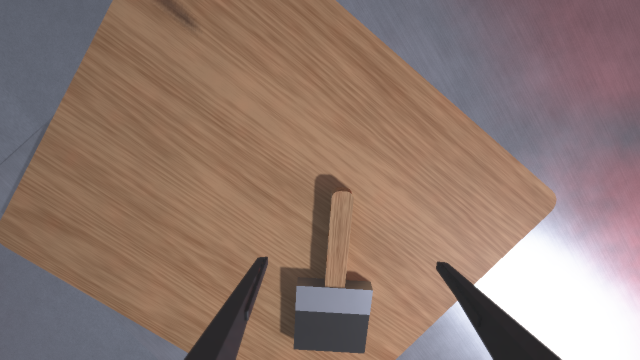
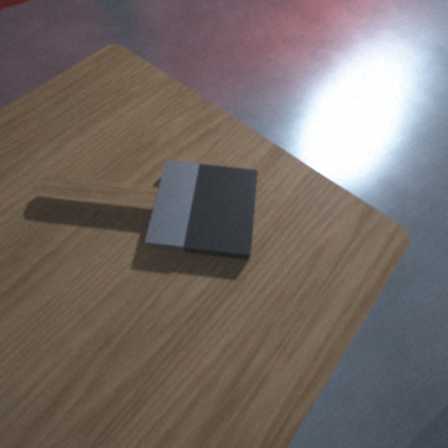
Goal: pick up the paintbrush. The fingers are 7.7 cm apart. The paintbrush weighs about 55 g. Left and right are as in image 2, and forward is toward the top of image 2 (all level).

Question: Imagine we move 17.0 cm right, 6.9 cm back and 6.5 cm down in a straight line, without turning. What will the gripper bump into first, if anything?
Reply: Nothing
